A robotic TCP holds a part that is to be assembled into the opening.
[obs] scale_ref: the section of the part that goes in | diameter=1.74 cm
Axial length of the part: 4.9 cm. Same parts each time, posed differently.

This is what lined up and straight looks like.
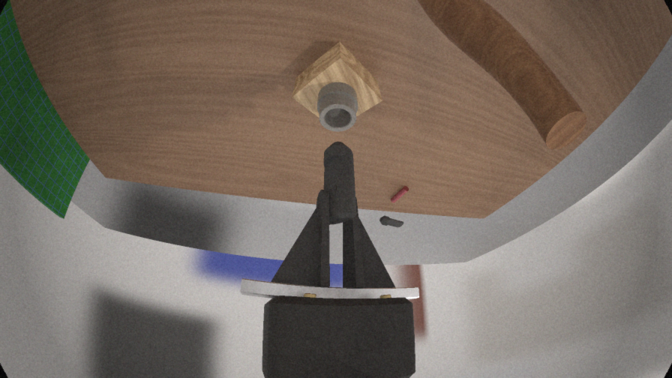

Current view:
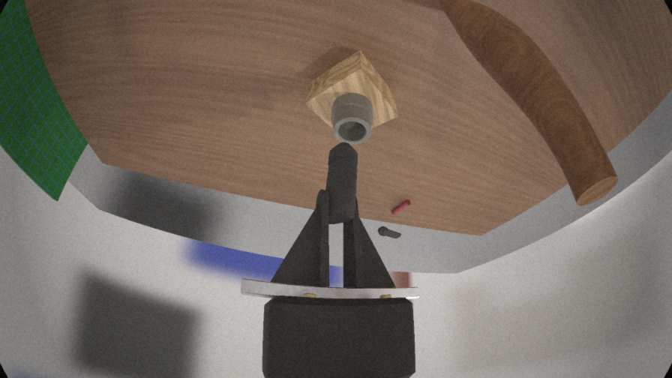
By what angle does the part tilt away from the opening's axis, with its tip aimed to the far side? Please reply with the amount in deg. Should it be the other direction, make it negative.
-0.1
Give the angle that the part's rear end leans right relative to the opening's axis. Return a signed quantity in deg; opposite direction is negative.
-1.8
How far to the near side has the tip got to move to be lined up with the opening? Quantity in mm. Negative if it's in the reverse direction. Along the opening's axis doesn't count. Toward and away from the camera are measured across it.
-0.5
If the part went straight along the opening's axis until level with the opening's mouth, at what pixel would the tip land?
[345, 131]

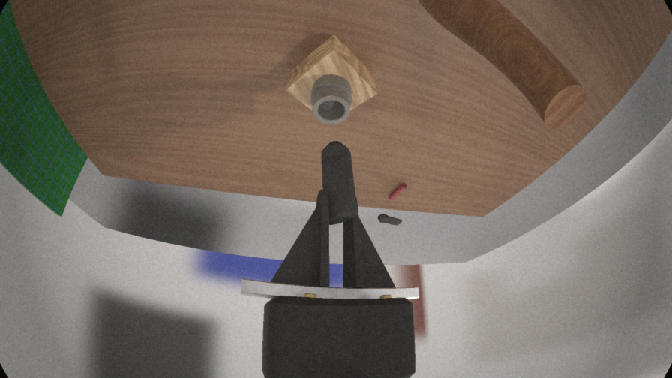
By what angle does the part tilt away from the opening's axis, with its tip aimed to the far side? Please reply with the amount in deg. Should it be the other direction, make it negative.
-1.0
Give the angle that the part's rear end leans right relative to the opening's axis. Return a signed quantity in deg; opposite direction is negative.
+2.7
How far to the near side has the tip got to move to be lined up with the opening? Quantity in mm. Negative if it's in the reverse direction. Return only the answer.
+4.9
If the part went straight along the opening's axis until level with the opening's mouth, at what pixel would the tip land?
[335, 116]

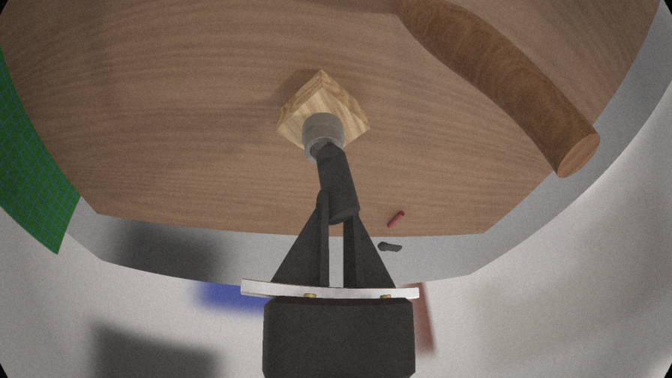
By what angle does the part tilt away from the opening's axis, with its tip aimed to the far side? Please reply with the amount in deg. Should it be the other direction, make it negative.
-2.1
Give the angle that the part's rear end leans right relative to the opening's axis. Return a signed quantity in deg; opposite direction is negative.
+5.9
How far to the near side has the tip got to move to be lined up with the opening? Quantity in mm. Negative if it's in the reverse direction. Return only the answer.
-6.0
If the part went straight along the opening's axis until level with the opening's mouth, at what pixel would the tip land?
[327, 145]

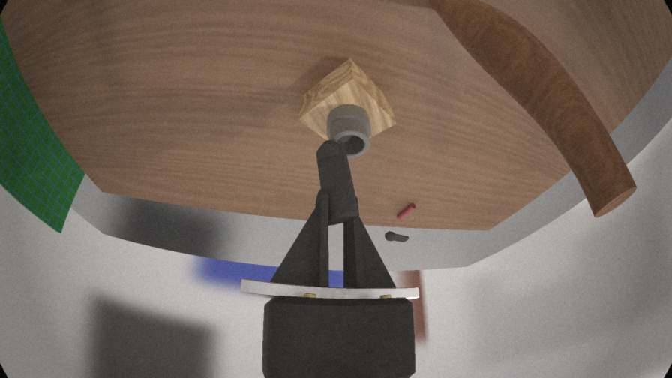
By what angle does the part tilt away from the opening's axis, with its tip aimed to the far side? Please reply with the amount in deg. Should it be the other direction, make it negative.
-4.4
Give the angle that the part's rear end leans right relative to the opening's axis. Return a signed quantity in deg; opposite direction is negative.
+7.6
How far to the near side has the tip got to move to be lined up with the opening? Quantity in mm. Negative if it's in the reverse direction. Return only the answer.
-4.2
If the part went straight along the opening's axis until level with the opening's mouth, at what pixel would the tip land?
[329, 142]

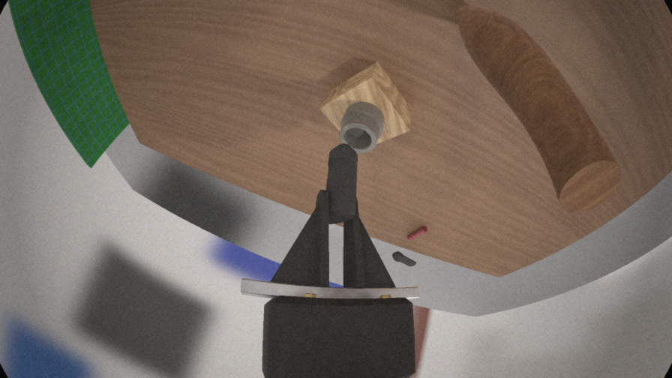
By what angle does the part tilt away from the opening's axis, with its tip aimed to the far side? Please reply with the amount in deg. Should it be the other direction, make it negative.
-0.5
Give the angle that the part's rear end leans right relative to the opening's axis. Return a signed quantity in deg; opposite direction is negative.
+11.2
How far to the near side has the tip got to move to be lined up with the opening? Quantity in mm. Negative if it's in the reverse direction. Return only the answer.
-0.4
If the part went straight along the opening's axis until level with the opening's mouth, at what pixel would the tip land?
[348, 135]

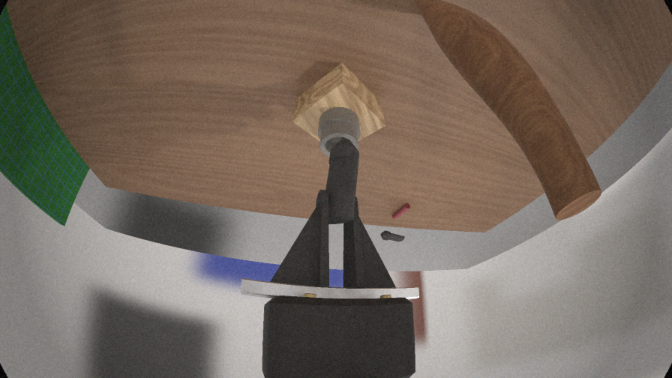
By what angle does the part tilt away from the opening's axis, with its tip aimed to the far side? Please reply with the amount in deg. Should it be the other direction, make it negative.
-5.6
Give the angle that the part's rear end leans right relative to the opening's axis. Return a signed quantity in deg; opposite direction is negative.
-6.6
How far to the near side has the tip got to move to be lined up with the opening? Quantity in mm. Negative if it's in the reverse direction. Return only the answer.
-10.8
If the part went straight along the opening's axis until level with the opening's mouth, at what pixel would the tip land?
[345, 135]

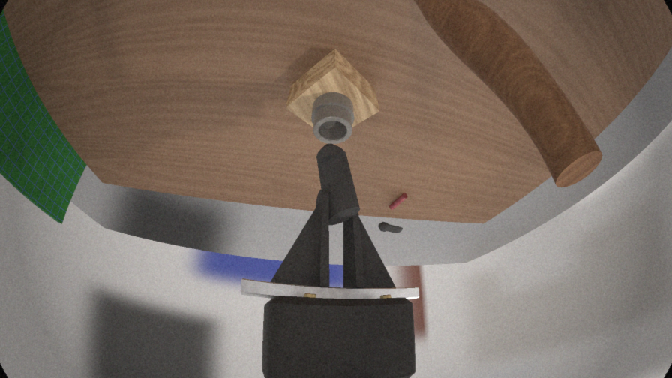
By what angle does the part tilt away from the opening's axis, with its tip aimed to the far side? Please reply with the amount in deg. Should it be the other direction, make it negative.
+4.1
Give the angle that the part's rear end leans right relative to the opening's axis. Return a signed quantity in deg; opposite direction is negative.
+8.8
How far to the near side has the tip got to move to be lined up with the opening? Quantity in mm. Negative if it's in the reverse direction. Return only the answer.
+1.2
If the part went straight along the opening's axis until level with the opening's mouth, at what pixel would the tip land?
[329, 132]
